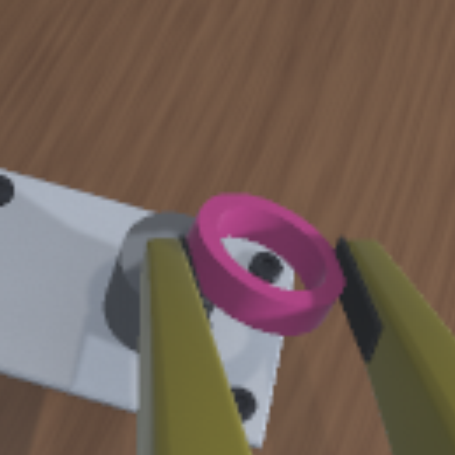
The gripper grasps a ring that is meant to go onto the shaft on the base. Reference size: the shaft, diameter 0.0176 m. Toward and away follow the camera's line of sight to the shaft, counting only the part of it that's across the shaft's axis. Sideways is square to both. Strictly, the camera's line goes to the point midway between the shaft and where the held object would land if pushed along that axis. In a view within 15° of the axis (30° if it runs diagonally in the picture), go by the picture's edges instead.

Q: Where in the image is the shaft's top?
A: (175,260)

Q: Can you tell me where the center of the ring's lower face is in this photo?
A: (254,278)

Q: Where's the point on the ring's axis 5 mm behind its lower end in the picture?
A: (269,253)

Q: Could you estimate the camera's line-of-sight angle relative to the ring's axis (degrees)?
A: 56.7

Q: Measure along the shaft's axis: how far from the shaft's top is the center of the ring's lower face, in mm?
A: 7 mm

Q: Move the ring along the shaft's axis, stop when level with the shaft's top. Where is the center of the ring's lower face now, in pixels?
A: (243,298)

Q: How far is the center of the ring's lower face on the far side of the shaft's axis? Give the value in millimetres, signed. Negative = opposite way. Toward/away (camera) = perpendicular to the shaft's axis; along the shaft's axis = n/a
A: -1

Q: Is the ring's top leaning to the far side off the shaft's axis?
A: Yes

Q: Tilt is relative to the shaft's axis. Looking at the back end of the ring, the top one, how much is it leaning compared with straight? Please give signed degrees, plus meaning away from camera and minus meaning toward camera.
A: +23.3°
